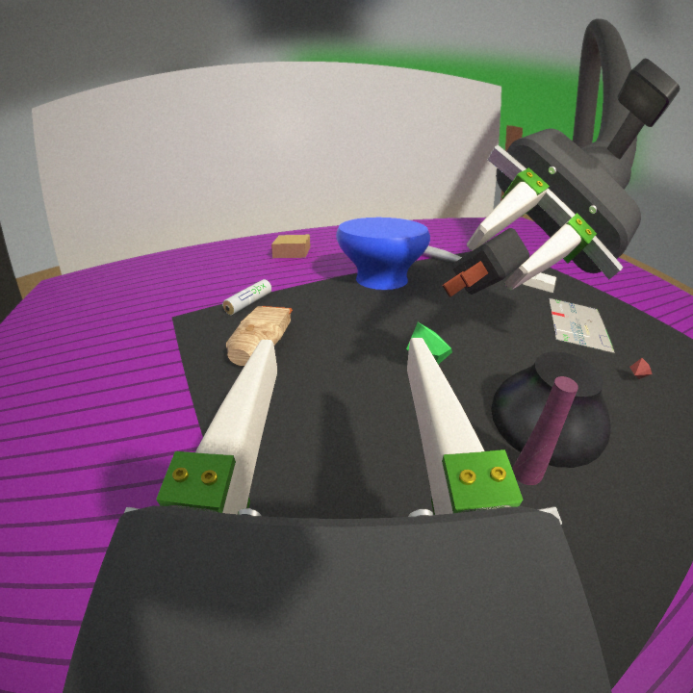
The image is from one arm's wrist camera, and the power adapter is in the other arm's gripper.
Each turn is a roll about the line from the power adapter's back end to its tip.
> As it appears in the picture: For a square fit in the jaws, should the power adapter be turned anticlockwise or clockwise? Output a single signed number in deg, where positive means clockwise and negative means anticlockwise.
-16
